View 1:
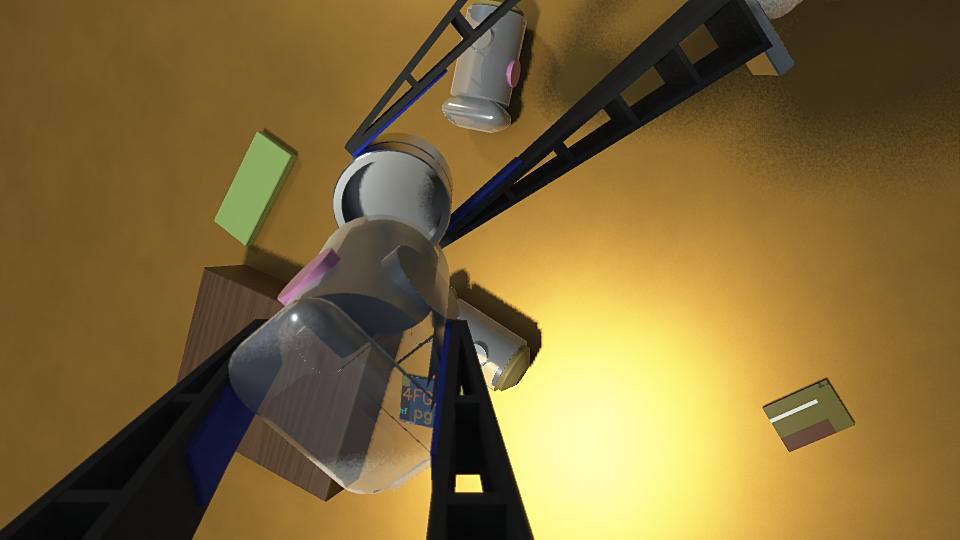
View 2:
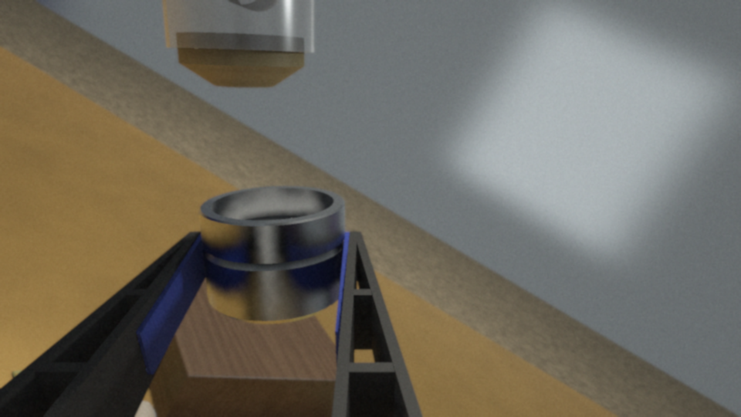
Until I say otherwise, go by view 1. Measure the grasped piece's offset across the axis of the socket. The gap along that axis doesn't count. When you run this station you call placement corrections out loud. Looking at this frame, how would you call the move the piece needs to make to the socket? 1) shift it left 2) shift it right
1
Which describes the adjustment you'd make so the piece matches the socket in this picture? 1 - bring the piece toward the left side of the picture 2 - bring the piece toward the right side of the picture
1
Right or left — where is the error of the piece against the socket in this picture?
Right
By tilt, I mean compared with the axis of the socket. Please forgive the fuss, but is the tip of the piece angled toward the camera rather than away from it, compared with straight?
No
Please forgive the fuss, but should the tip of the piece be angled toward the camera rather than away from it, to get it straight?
Yes
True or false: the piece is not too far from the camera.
False
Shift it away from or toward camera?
Toward
